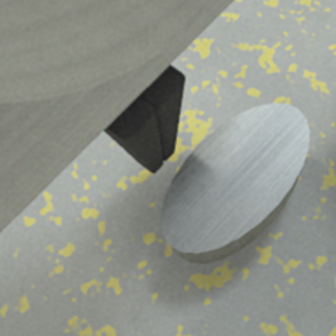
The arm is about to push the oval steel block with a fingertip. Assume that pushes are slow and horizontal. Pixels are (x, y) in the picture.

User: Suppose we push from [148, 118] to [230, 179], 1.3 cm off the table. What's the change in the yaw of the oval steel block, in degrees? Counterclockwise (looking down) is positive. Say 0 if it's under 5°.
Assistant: 0
